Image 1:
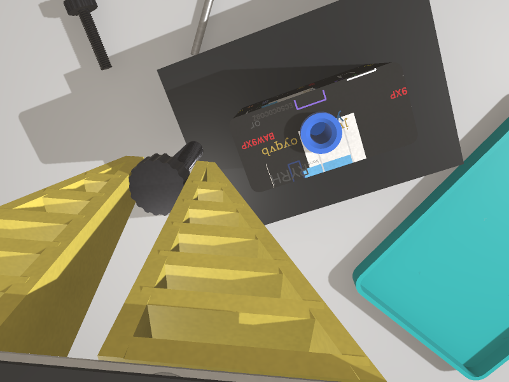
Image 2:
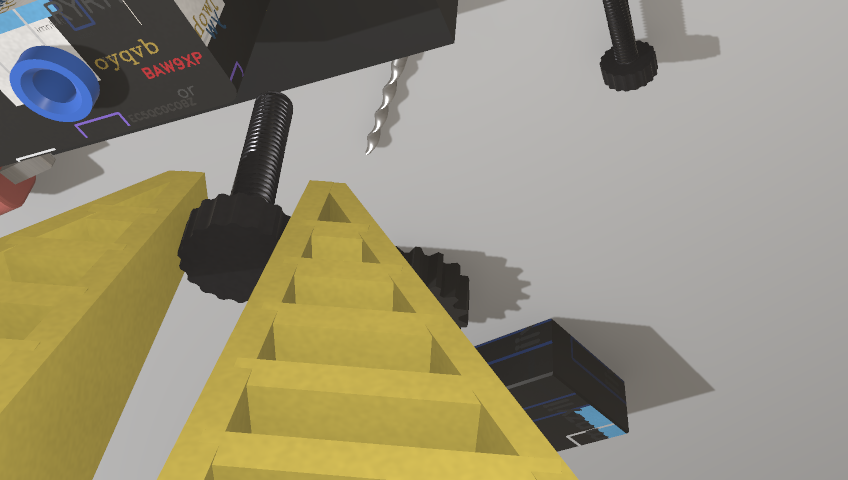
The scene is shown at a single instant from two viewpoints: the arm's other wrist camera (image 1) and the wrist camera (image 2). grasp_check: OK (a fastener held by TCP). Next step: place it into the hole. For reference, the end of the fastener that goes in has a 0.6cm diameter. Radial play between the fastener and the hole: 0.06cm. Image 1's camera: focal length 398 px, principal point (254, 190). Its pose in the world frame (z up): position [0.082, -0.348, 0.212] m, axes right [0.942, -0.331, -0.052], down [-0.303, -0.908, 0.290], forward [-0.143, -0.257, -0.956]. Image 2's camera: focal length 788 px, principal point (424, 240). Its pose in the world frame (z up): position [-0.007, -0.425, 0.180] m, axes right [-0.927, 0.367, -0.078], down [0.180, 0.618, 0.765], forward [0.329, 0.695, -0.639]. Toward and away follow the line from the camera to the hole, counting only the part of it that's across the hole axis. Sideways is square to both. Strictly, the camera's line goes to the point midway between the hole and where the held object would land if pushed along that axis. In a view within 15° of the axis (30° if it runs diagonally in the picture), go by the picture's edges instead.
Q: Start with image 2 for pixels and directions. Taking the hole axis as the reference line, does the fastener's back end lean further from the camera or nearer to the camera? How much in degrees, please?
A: nearer, 6.6°
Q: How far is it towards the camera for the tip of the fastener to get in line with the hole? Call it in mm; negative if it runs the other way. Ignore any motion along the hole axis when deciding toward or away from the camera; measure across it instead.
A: -26
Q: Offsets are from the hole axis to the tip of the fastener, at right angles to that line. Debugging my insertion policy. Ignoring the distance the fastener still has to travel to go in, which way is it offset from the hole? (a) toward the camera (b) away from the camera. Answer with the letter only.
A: a
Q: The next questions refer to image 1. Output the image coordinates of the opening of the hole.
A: (321, 133)
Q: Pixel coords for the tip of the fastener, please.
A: (194, 149)
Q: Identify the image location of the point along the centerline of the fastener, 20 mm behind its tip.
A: (174, 170)
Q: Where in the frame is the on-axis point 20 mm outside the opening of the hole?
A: (329, 144)
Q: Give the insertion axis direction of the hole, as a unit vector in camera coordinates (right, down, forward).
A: [0.05, -0.29, 0.96]
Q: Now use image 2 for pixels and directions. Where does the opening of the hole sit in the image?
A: (51, 91)
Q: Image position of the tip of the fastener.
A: (274, 105)
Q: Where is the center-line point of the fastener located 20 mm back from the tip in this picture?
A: (254, 192)
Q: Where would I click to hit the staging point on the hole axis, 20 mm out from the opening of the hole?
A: (1, 177)
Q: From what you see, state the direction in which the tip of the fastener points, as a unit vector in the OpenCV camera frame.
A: [0.00, -0.71, 0.71]
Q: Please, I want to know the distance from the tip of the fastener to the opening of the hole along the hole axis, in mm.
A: 7 mm
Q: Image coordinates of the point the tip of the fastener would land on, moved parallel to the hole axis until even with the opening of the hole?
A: (283, 75)
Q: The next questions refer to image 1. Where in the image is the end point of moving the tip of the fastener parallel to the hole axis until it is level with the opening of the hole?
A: (198, 145)
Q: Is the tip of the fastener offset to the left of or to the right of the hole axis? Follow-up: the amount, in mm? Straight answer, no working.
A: left, 40 mm
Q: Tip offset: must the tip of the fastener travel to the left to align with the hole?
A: no
